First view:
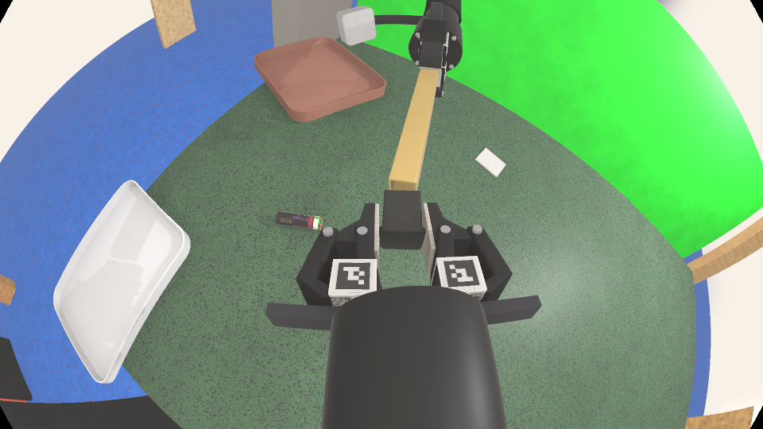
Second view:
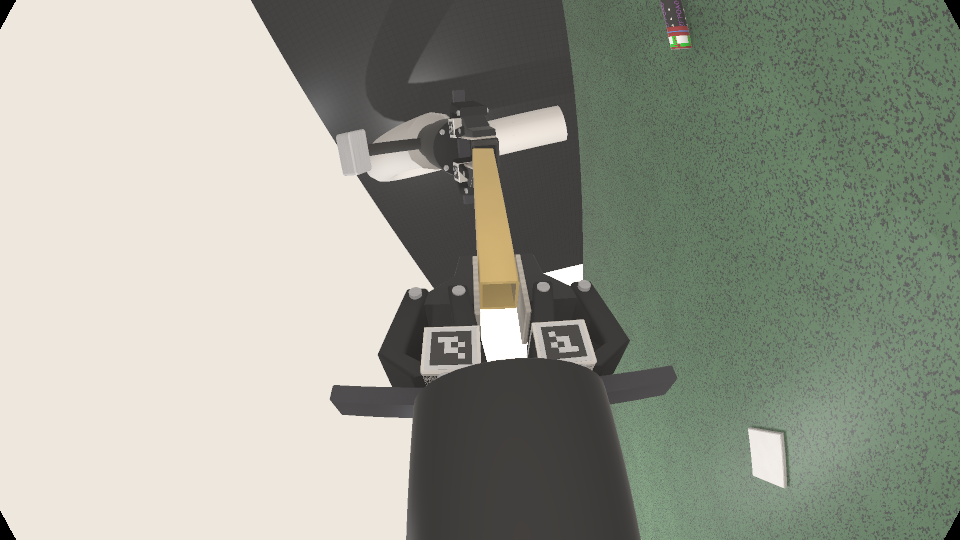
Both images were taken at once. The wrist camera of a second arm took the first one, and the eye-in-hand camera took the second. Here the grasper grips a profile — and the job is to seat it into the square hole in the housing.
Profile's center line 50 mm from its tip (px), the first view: [416, 130]
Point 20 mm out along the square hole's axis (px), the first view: [402, 172]
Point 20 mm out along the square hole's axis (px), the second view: [487, 161]

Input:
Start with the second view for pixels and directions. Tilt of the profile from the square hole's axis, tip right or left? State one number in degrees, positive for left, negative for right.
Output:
1
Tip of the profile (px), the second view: [482, 158]
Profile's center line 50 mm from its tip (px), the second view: [486, 189]
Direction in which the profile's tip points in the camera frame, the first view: [-0.23, 0.84, -0.49]

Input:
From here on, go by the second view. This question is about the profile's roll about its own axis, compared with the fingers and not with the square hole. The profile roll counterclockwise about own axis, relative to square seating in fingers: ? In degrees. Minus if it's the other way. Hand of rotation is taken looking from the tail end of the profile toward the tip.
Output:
-1
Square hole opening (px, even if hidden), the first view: [402, 200]
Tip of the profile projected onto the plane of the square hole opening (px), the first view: [402, 197]

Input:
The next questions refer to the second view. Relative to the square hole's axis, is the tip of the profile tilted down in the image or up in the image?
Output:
Up

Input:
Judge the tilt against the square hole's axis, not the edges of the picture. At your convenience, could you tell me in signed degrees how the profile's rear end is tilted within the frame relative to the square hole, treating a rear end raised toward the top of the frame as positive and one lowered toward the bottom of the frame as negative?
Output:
-11°
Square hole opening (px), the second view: [486, 156]
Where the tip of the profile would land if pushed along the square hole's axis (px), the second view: [482, 156]
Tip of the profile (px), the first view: [402, 189]
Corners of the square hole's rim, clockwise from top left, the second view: [474, 146], [497, 144], [498, 166], [476, 167]

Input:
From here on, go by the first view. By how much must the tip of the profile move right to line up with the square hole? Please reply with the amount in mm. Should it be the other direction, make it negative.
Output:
0
